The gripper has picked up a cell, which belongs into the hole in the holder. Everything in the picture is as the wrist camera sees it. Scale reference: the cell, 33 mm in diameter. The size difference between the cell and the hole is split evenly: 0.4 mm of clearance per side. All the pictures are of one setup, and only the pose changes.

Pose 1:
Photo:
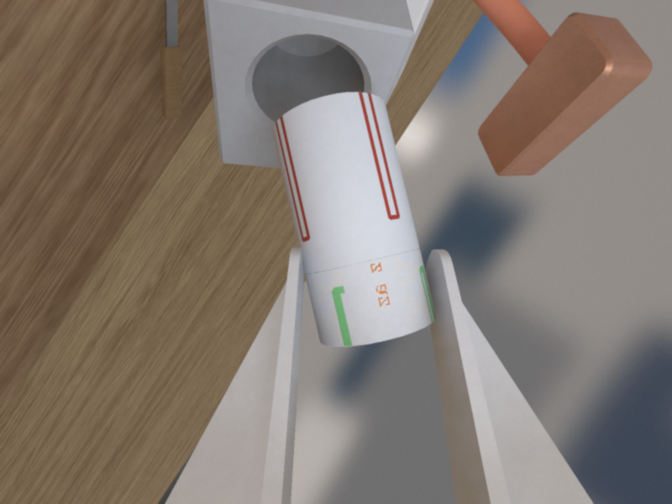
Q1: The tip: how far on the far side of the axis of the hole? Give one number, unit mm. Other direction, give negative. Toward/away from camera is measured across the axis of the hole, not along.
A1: -0.2
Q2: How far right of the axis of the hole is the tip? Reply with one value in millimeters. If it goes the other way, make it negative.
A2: 5.4
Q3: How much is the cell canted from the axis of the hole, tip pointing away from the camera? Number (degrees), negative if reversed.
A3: -23
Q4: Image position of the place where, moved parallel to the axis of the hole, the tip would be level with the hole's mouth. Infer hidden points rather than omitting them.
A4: [327, 94]
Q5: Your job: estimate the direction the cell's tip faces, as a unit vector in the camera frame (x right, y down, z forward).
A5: [-0.23, -0.97, 0.03]

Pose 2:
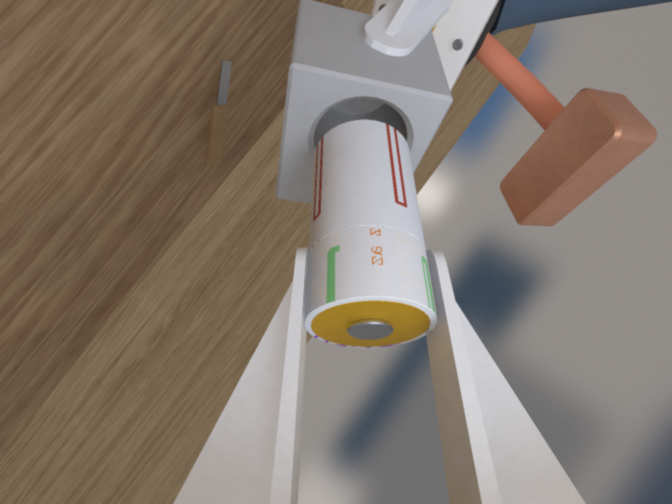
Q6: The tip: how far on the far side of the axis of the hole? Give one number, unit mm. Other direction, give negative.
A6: 0.0
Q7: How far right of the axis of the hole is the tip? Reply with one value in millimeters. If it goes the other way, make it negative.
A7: 0.0
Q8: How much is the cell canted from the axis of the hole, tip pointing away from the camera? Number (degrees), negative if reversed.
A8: 0
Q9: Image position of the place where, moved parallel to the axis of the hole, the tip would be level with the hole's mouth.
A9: [360, 144]
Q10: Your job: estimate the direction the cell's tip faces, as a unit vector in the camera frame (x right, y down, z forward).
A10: [0.00, -0.83, 0.56]

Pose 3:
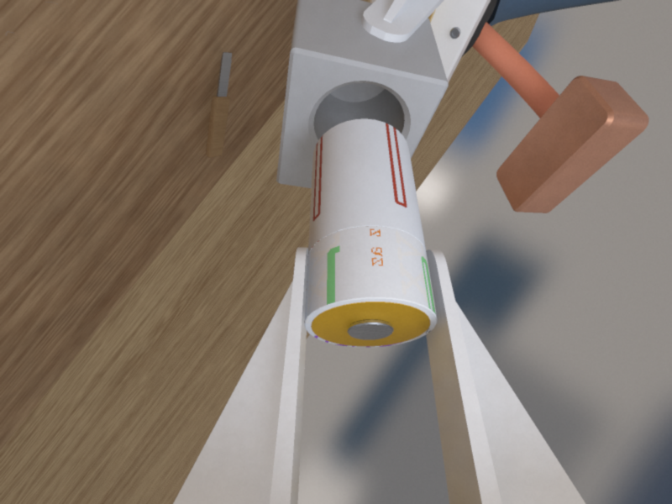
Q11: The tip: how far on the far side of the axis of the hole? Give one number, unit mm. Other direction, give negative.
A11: 0.0
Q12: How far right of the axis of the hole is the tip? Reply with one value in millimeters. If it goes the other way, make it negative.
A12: 0.1
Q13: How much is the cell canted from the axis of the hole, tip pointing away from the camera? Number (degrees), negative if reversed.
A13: 0
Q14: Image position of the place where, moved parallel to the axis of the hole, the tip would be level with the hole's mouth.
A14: [359, 129]
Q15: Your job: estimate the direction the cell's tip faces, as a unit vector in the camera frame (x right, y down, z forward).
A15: [0.00, -0.84, 0.55]

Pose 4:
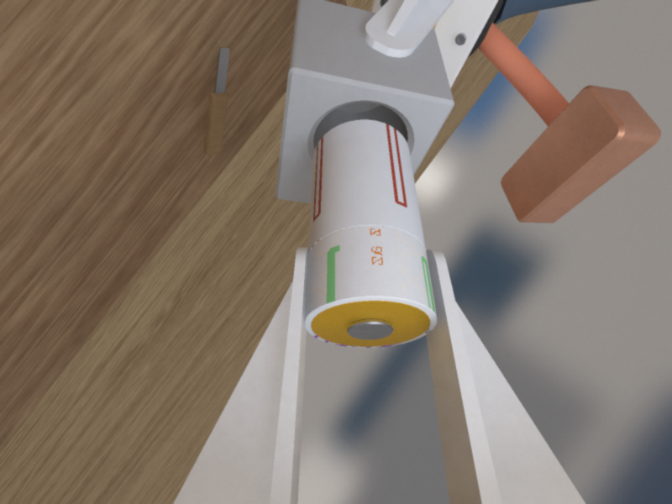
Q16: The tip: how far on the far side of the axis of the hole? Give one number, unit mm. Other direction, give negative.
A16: -0.1
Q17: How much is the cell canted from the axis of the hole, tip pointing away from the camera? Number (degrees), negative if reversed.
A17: 2
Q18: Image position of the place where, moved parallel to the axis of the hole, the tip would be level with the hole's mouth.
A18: [360, 147]
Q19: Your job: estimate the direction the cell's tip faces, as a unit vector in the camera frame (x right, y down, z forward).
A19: [0.00, -0.83, 0.56]

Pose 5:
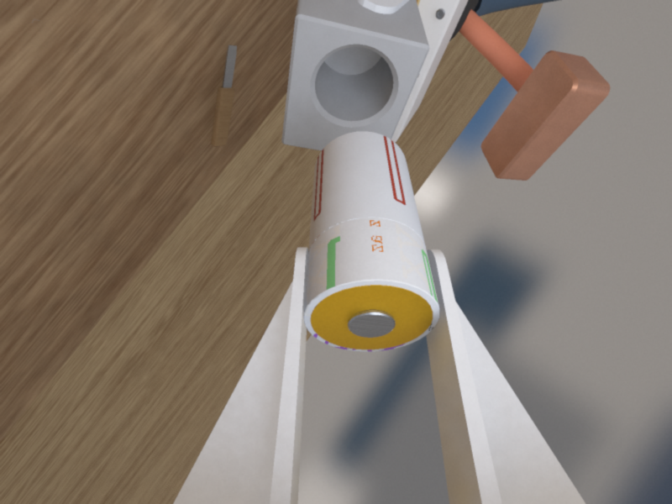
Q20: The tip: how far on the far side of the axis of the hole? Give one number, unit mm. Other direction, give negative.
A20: 2.5
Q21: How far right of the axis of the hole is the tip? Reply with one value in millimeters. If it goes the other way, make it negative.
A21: 0.9
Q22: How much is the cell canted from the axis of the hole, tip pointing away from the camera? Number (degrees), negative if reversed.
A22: 8
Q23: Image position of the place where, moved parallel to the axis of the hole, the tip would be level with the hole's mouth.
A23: [356, 95]
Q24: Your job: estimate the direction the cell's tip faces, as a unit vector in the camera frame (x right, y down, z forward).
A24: [0.00, -0.74, 0.67]
